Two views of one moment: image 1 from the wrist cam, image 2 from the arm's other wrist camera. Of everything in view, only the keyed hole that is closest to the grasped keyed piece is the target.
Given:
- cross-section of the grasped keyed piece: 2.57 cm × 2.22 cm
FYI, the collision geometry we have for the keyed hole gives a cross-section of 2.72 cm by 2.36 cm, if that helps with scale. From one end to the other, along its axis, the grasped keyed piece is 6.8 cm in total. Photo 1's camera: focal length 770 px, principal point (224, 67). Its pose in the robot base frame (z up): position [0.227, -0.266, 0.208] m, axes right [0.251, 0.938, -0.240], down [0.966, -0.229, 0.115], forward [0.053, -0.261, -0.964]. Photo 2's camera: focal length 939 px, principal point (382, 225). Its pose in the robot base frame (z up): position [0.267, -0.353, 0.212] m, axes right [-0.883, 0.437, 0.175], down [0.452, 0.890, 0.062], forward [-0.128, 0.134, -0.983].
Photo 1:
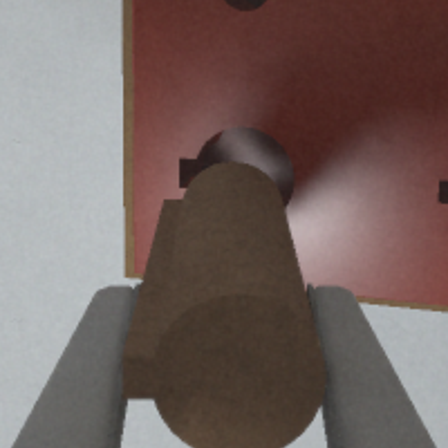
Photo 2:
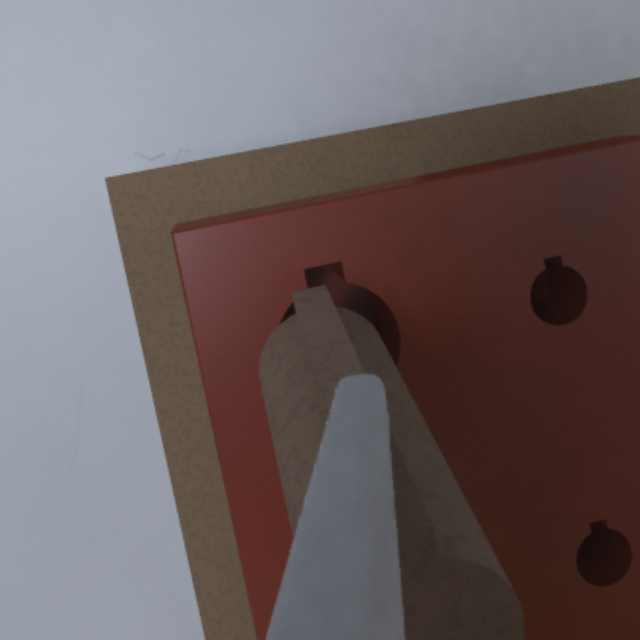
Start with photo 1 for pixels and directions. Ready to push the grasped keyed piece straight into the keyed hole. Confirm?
Not yet. Swing the grasped keyed piece's tail end 14° left, pivoting on its leading end. Shift the grasped keyed piece 4 mm up in the image. Then guide it straight in.
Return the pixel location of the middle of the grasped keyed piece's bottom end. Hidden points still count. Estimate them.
(232, 212)
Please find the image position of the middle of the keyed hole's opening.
(243, 177)
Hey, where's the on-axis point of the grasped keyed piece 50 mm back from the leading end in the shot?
(235, 314)
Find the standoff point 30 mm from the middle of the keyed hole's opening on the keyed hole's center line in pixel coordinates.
(209, 217)
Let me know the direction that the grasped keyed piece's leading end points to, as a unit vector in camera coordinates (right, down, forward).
[0.00, -0.12, 0.99]
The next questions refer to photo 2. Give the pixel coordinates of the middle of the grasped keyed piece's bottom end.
(323, 365)
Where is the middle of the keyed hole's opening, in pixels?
(338, 345)
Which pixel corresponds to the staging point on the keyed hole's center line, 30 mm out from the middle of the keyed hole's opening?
(363, 381)
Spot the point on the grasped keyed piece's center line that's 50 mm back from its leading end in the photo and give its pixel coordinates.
(386, 540)
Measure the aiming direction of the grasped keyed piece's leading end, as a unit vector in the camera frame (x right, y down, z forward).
[-0.22, -0.30, 0.93]
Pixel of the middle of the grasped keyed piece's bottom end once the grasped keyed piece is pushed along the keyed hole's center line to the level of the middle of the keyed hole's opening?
(315, 352)
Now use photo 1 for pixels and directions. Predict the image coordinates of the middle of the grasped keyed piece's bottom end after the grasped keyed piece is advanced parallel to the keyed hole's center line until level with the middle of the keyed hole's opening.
(244, 196)
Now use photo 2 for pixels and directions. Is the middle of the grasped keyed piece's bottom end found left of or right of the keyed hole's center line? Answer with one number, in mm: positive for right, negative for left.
-4
